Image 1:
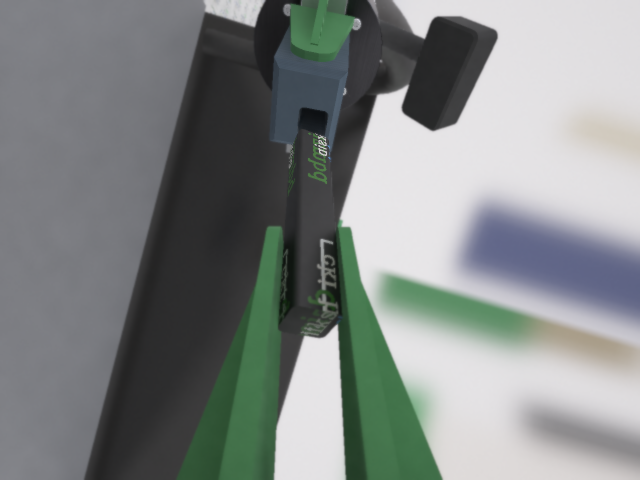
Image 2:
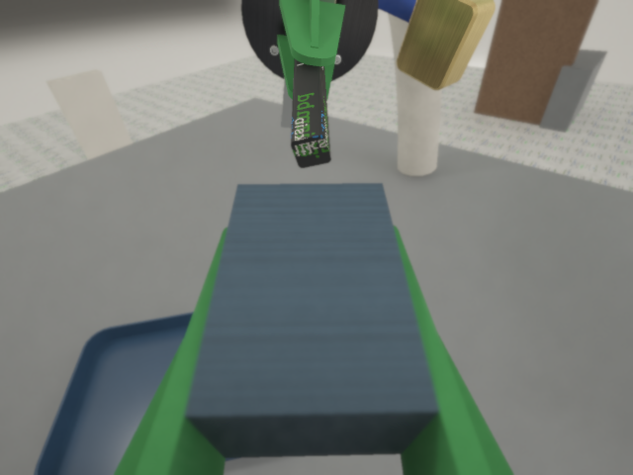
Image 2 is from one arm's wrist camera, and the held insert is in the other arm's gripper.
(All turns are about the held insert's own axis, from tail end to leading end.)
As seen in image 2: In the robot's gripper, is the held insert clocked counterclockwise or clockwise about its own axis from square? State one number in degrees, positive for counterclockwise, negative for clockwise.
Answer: 22

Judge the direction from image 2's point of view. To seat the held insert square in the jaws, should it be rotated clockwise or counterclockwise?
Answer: clockwise

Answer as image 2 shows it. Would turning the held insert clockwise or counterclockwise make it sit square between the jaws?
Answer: clockwise

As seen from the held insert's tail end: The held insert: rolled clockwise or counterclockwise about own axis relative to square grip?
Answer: clockwise
